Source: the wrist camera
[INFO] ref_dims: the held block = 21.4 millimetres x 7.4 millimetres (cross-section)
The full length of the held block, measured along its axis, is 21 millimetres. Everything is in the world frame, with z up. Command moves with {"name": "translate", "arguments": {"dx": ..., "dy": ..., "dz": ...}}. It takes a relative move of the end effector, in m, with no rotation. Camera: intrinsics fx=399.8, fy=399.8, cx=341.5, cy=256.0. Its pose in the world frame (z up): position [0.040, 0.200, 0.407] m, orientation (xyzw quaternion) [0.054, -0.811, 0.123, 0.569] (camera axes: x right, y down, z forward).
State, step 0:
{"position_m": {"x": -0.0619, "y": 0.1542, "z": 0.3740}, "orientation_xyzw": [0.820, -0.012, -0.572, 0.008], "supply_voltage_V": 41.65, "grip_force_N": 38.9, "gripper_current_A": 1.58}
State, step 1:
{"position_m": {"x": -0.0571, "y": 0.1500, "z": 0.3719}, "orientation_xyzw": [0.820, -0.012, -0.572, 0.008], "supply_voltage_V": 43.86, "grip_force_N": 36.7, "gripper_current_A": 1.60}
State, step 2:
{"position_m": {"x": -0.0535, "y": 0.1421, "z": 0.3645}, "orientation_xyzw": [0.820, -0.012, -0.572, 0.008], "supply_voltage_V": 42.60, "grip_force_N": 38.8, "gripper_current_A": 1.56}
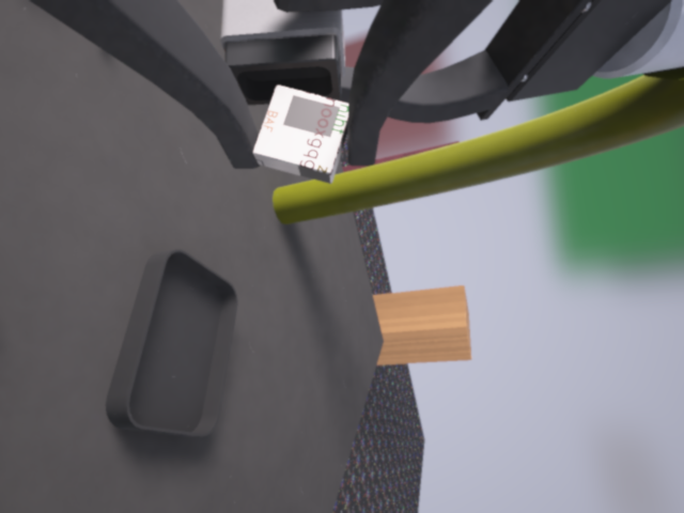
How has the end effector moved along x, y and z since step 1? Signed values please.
{"x": 0.0036, "y": -0.0079, "z": -0.0074}

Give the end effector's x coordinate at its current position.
-0.0535
